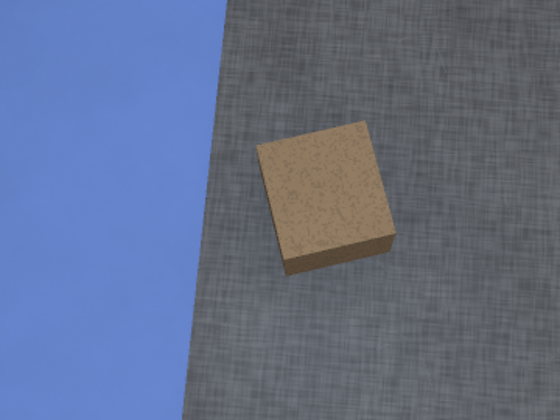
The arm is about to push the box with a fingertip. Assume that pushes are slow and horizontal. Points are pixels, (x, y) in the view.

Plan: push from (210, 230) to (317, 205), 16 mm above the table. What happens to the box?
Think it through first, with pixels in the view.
In the view, it goes mostly right.
The center of mass is at (324, 200).
The push's line passes through the center of mass.
Pushing right, through the center of mass, slides it with almost no turn.
Answer: It slides along with almost no turn.
